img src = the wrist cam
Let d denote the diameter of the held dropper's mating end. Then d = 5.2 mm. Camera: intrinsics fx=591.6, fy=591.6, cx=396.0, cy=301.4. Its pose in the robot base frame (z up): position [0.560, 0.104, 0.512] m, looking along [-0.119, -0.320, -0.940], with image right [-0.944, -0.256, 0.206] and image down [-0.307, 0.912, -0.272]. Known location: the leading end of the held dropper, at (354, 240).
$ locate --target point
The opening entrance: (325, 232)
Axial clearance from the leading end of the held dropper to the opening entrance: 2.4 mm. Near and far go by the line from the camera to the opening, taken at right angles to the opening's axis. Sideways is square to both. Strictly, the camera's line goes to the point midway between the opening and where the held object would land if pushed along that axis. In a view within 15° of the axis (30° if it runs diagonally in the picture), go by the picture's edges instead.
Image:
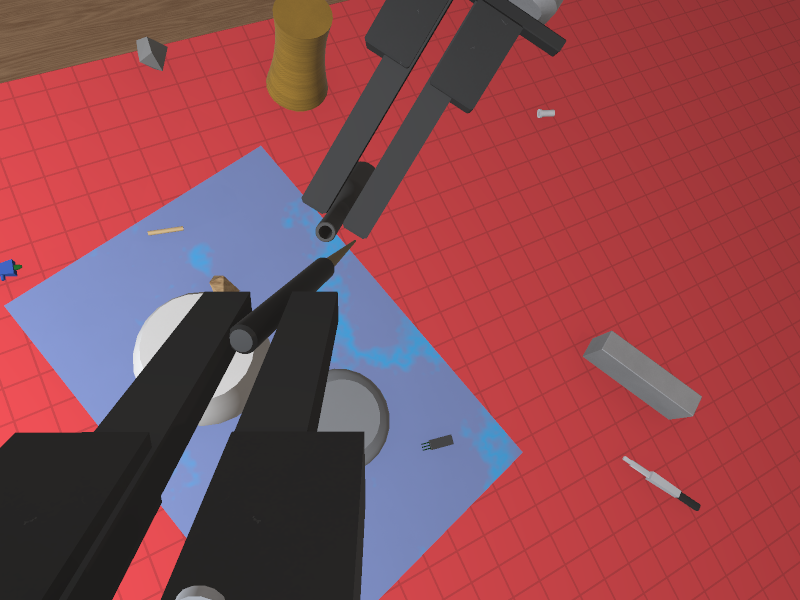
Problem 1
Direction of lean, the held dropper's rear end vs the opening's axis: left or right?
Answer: left
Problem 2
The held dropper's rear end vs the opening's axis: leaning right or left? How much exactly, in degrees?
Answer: 8° left
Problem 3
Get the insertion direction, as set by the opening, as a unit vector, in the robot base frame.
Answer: [-0.06, -0.64, -0.76]
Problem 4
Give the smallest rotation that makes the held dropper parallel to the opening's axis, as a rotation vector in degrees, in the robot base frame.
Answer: [1, -6, 5]
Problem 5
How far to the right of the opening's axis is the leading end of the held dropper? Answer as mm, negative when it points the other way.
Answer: 13.0
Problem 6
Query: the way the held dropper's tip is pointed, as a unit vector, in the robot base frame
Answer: [-0.20, -0.64, -0.74]
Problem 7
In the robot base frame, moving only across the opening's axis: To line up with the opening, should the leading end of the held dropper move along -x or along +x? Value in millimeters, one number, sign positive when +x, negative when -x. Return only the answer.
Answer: 13.6
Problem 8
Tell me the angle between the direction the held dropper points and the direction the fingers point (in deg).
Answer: 12
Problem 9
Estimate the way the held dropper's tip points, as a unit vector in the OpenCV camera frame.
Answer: [0.20, -0.32, 0.93]
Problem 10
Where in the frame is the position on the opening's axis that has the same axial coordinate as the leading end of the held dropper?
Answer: (324, 233)
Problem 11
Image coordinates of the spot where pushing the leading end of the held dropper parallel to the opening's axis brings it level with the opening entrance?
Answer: (355, 239)
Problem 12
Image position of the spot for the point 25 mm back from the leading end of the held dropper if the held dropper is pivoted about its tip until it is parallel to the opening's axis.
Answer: (347, 257)
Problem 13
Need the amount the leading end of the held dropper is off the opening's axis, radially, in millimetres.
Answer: 13.7
